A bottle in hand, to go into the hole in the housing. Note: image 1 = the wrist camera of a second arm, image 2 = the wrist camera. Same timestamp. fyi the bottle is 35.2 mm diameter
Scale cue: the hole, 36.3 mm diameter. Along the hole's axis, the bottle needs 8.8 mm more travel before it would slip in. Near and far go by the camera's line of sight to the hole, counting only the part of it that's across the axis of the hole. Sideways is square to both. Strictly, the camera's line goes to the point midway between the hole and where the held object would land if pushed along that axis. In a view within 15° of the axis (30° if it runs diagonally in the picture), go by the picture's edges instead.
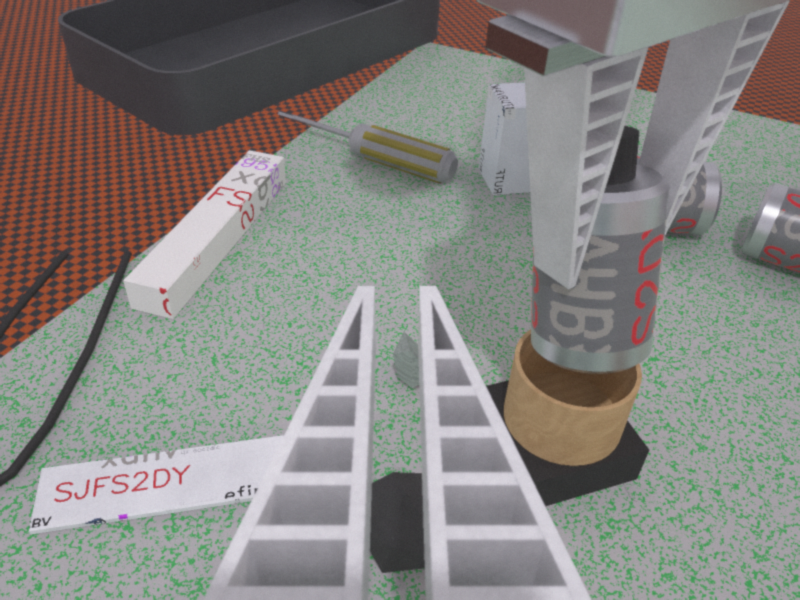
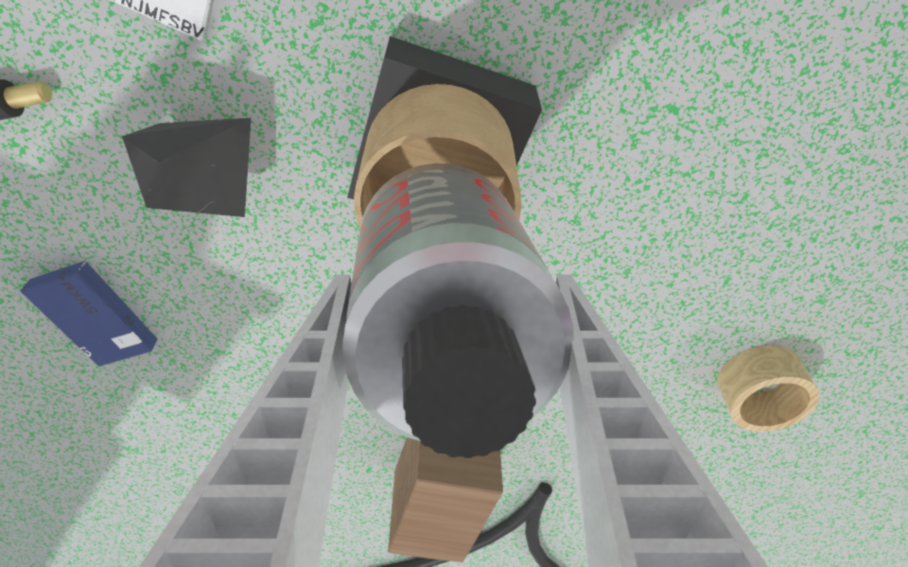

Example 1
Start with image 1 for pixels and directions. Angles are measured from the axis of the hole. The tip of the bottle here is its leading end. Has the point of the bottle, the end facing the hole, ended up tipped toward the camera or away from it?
Toward the camera

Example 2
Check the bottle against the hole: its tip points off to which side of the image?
Right

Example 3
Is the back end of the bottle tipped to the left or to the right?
left

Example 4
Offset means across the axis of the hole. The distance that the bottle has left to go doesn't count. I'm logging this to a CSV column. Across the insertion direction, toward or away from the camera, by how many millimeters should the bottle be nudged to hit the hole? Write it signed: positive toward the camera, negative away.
-1.0

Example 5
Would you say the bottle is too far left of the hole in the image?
No

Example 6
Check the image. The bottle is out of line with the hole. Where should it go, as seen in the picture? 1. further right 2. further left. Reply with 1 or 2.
2
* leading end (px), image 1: (589, 346)
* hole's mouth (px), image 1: (577, 362)
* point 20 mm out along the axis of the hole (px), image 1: (591, 315)
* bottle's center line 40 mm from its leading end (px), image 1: (598, 220)
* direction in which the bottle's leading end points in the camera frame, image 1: [0.06, 0.90, 0.43]
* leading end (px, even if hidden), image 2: (438, 238)
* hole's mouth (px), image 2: (437, 208)
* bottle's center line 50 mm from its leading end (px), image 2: (459, 348)
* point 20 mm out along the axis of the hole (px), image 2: (436, 259)
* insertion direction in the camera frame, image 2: [0.00, -0.63, 0.77]
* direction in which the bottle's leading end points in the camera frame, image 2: [-0.09, -0.41, 0.91]
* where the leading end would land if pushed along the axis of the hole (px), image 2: (438, 216)
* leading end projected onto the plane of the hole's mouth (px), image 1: (583, 367)

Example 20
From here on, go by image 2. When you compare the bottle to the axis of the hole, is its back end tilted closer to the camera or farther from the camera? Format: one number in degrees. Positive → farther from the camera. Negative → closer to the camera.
-15

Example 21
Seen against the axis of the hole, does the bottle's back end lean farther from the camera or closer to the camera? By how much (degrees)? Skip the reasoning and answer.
closer, 15°
